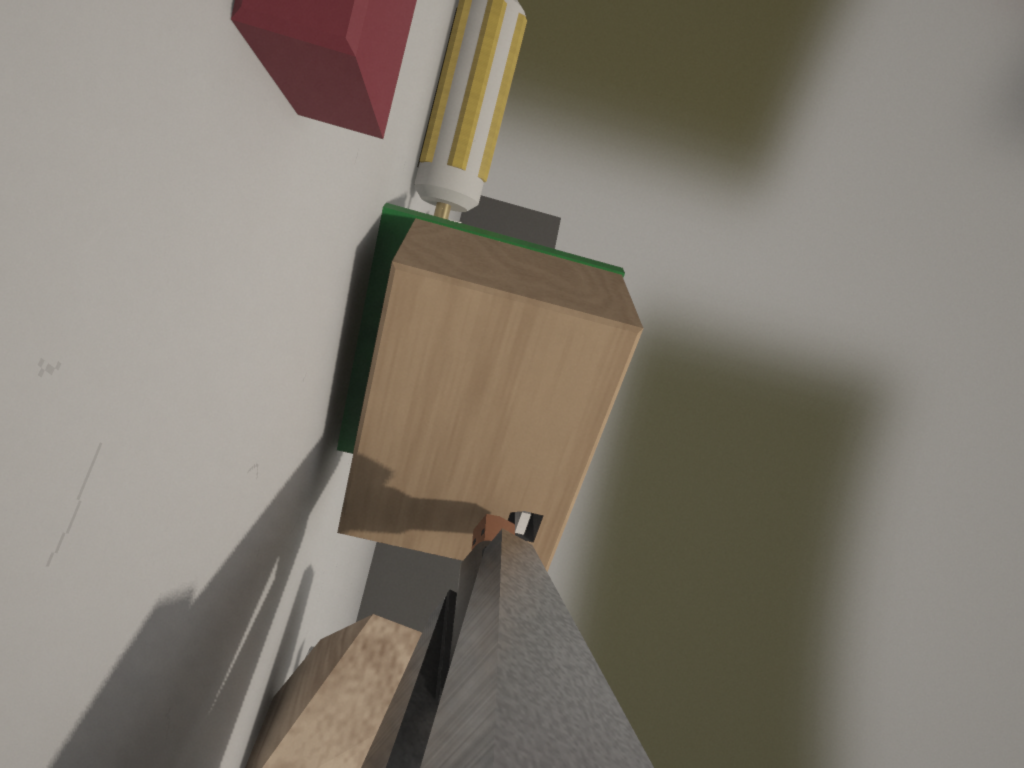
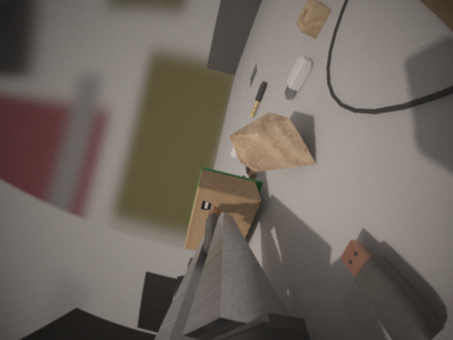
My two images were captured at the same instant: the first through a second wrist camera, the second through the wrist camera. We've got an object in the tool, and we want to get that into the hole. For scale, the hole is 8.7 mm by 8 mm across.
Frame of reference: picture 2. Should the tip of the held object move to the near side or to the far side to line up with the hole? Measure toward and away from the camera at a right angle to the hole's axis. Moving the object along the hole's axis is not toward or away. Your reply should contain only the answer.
near side

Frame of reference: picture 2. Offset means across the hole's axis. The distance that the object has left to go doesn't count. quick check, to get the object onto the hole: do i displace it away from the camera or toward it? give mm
toward the camera, 1.6 mm

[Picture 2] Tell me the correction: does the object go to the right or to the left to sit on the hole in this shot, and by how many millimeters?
To the left, 7.3 millimeters

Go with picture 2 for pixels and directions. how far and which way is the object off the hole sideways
7.3 mm right

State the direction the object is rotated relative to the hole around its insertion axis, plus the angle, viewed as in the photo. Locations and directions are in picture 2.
clockwise, 19°

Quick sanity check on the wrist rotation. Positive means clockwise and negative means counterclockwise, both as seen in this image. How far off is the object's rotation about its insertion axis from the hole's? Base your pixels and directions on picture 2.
19°

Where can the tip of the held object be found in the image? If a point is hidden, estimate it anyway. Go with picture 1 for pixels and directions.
[492, 528]

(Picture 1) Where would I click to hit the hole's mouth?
[522, 525]

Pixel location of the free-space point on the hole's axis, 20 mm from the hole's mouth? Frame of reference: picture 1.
[523, 584]

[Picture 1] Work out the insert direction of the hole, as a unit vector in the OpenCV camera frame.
[0.01, -0.46, 0.89]

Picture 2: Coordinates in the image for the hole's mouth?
[206, 205]

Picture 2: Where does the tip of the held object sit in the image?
[214, 210]

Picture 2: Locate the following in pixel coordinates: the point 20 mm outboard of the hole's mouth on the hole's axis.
[204, 220]

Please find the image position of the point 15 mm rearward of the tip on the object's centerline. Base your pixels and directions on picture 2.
[214, 222]

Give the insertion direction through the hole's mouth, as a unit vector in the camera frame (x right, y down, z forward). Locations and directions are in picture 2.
[-0.03, -0.40, 0.92]

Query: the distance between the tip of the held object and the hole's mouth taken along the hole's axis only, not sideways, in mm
3.8

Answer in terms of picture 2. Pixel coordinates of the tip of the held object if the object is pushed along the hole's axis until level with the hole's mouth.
[215, 208]

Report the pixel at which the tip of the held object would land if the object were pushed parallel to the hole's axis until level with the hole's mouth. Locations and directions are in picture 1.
[493, 517]

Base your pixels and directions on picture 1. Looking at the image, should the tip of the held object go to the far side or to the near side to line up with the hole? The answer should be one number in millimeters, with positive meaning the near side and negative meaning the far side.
-2.1

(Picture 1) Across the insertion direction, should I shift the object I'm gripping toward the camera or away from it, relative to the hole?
I should shift it away from the camera.
